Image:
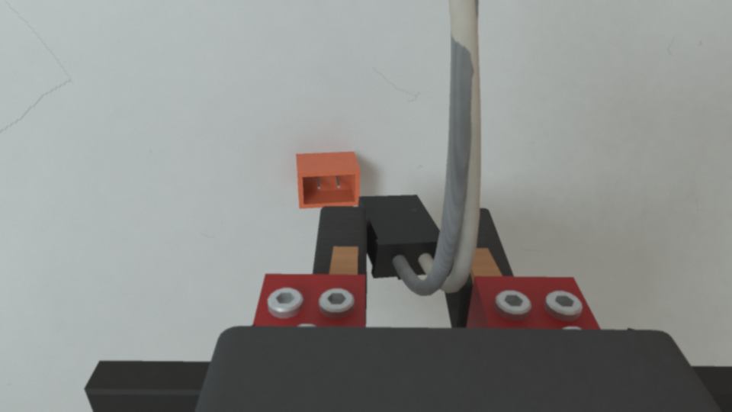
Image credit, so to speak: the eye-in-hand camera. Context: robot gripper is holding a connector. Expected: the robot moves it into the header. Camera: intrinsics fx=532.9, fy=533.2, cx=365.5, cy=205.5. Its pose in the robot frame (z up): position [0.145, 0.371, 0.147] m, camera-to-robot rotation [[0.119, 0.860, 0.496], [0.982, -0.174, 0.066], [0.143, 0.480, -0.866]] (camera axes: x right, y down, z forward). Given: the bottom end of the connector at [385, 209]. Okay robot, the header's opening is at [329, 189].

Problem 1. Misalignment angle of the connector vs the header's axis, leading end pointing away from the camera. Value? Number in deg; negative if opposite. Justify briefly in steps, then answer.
If it were straight, the connector would be seen about 31° from end-on
It's seen about 36° from end-on
Its rear end leans 36 - 31 = 5° farther from the camera, so its leading end points closer to the camera
Answer: -5
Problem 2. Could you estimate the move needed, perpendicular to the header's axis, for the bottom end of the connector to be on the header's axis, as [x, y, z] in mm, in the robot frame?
[6.4, -13.0, 0.0]
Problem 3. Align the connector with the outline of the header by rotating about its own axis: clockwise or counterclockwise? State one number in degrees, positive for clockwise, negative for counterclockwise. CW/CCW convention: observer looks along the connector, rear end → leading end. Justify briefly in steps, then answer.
Across its leading end, its midline runs from [356, 210] to [414, 208]
Matched to the header, that would run from [356, 212] to [414, 206]
So it's rolled about 5° clockwise
Answer: -5
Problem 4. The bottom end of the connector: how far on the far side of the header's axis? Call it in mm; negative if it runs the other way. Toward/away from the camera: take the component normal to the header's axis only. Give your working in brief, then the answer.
Leading end at [385, 209], header at [329, 189]
Gap along the axis ≈ 28.3 mm
Pushed straight in, it lands at [369, 163]
Its miss has a component of 15.1 px closer to the camera
Scale that way ≈ 3.0 px/mm
Offset = 15.1 / 3.0 = 5.0 mm
Answer: -5.0
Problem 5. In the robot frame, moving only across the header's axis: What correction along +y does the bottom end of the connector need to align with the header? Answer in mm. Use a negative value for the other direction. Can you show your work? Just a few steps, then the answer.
Move right ≈ -13.5 mm, along [-0.10, 0.99, 0.00]
Move farther from the camera ≈ 5.0 mm, along [0.99, 0.10, 0.00]
y: -13.5 × 0.99 + 5.0 × 0.1 = -12.9 mm
Answer: -12.9
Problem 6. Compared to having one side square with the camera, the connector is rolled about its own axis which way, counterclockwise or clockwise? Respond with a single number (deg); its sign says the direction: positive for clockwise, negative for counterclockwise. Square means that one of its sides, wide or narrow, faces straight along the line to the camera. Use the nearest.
30
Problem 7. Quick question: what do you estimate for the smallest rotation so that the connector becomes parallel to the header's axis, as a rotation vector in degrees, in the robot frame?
[5, -4, 0]
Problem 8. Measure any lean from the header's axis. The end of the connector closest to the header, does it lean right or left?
It leans left.
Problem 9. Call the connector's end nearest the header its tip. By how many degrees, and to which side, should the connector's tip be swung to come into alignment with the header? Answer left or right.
5 degrees, right
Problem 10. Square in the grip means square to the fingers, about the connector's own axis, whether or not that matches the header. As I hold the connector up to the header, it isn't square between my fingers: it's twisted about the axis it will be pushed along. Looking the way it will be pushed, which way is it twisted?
Clockwise
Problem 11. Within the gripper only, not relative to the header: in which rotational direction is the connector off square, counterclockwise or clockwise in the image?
Clockwise
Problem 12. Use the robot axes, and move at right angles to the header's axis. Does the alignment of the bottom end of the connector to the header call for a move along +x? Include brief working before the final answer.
Move right ≈ -13.5 mm, along [-0.10, 0.99, 0.00]
Move farther from the camera ≈ 5.0 mm, along [0.99, 0.10, 0.00]
x: -13.5 × -0.1 + 5.0 × 0.99 = 6.3 mm
Answer: yes
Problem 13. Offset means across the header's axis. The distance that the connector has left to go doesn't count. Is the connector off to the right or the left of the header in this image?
The right
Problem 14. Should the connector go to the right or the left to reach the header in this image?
The left
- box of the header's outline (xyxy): [302, 174, 355, 204]
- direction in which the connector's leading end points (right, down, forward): [-0.24, -0.51, 0.82]
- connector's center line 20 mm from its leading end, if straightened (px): [402, 254]
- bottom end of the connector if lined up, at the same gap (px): [338, 239]
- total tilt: 6°
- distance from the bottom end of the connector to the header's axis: 14.4 mm
